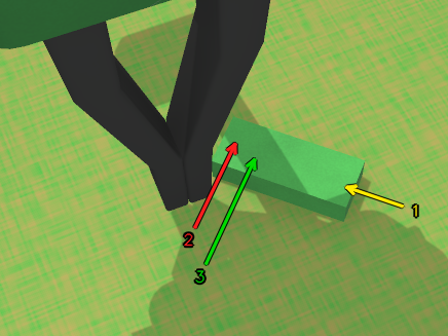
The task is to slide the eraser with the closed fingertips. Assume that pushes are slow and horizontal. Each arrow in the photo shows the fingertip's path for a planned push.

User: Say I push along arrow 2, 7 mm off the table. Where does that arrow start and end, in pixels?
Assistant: From (195, 227) to (235, 144)

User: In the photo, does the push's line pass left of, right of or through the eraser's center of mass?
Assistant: Left of it

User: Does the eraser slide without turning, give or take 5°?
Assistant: No
